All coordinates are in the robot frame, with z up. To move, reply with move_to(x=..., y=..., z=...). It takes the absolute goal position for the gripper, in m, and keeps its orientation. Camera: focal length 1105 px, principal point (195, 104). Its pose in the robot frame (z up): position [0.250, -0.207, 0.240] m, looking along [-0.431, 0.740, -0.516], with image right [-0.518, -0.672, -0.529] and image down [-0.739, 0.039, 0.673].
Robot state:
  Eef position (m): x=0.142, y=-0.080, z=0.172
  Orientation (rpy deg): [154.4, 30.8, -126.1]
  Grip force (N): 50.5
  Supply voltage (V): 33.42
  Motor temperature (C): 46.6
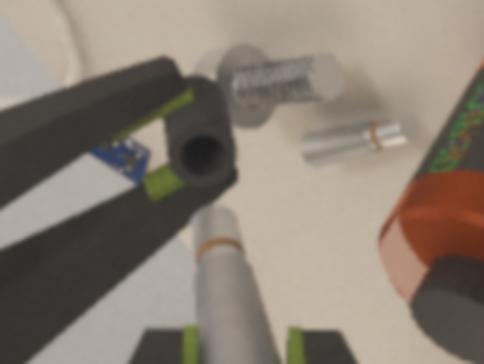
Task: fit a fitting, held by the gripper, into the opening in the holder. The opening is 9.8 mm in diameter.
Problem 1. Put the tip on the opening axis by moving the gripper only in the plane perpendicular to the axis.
move_to(x=0.142, y=-0.080, z=0.172)
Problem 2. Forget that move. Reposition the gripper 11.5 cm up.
move_to(x=0.142, y=-0.080, z=0.287)
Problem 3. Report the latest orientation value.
[154.4, 30.8, -126.1]
